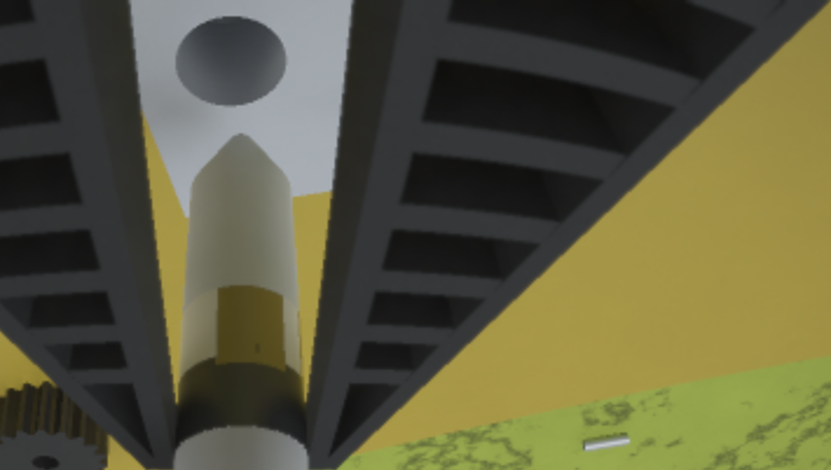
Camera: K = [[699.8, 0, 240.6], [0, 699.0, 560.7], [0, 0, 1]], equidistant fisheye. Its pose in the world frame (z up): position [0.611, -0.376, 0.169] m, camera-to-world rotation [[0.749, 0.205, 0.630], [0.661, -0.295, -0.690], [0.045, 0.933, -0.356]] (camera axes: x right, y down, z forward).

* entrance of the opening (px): (231, 62)
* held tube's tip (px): (241, 142)
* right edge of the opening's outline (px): (286, 59)
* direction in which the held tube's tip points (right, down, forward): [0.00, -0.94, 0.34]
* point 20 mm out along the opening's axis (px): (235, 115)
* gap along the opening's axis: 11.8 mm
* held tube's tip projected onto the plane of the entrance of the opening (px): (238, 110)
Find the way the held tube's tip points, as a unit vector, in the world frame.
[0.02, 0.04, -1.00]
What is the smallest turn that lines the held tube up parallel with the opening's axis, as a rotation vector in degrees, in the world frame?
[-2, 1, 0]
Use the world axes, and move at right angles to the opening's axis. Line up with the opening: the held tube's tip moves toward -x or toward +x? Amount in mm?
8.7 mm -x
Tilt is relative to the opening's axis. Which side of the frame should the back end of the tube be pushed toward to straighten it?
Right
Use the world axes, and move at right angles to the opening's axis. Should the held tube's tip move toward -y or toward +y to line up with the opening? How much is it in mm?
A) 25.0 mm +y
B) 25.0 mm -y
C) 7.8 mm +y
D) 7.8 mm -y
C
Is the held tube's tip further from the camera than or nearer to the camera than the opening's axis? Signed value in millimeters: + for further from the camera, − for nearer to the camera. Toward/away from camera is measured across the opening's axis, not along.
11.7
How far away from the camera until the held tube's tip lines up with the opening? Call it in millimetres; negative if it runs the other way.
-11.7
